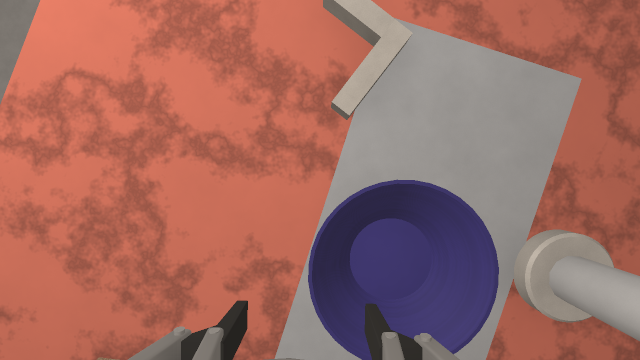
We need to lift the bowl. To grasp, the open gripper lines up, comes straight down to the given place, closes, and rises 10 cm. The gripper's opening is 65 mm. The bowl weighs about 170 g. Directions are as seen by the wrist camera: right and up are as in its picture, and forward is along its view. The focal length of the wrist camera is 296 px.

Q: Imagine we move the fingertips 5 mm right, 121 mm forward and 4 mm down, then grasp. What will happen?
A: It swings in the fingers, since they grip too far from its center of mass.

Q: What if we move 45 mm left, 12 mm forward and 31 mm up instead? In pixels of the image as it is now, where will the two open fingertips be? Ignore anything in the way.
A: [177, 254] and [286, 256]

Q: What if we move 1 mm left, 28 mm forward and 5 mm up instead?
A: [257, 287] and [357, 290]
